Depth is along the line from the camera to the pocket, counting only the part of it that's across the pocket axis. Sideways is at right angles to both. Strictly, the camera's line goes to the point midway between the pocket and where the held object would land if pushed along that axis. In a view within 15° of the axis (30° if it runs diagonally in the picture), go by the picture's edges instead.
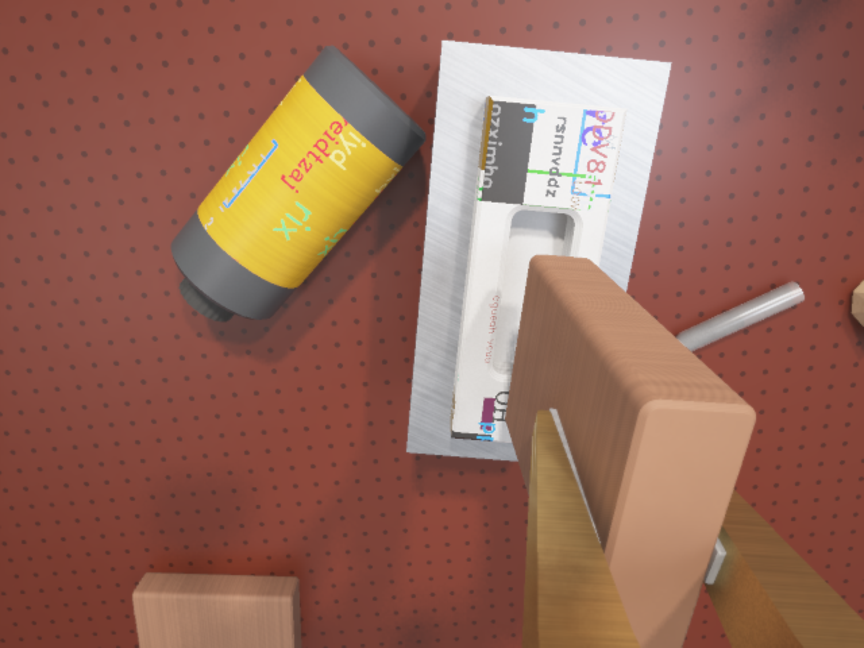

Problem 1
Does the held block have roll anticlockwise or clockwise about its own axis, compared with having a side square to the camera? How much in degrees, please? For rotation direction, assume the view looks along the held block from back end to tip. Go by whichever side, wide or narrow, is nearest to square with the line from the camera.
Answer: 36° clockwise

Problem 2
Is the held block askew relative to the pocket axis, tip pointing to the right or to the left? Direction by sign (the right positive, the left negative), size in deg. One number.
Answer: -1

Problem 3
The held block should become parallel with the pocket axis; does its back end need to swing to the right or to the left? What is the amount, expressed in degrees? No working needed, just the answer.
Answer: 1° left

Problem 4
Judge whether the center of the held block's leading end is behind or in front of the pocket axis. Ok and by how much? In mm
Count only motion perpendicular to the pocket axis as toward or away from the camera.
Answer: 6.2 mm behind

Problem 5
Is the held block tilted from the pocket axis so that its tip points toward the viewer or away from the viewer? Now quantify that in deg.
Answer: 4° toward

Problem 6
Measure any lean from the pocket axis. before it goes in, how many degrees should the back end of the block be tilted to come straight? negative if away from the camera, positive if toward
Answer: +4°

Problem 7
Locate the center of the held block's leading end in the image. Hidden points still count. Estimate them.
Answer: (546, 344)

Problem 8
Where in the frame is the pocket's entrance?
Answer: (533, 299)

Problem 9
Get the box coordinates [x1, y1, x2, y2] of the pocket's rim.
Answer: [491, 209, 578, 380]

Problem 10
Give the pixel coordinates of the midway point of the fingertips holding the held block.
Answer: (596, 425)

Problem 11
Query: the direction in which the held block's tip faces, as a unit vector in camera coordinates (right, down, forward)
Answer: [-0.05, -0.36, 0.93]

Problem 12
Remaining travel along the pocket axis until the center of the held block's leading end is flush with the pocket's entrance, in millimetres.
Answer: 23.1 mm

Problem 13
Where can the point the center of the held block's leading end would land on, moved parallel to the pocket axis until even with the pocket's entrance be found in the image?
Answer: (533, 319)
